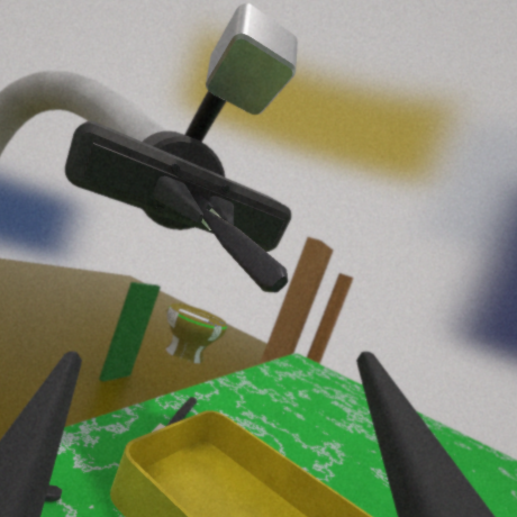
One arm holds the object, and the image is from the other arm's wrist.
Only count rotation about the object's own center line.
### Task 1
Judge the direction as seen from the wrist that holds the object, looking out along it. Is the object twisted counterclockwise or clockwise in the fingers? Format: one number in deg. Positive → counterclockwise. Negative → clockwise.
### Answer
+24
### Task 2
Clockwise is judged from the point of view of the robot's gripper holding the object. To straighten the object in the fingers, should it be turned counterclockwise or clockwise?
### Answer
Clockwise
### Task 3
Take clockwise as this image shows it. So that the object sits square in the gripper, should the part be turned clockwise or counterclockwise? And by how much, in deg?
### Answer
24° counterclockwise
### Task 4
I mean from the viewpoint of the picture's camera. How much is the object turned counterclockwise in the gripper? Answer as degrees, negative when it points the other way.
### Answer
-24
